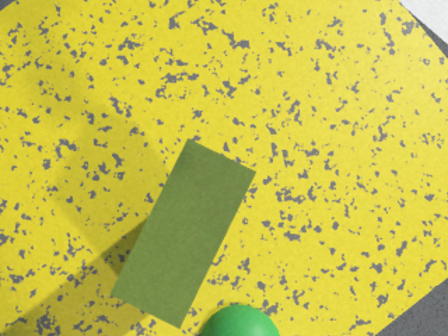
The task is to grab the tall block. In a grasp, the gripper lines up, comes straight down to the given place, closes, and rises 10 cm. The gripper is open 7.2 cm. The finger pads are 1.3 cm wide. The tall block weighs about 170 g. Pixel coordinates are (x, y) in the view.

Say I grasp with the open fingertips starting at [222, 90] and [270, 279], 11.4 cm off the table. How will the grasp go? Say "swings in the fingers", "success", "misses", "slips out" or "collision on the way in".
slips out
